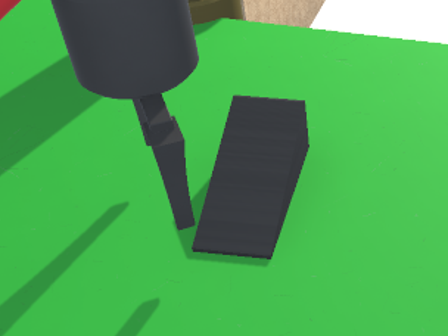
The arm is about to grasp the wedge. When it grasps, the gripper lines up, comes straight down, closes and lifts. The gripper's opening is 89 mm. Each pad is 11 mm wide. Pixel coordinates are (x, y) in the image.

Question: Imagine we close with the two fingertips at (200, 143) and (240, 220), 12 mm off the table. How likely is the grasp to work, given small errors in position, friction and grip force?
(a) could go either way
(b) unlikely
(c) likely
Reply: b
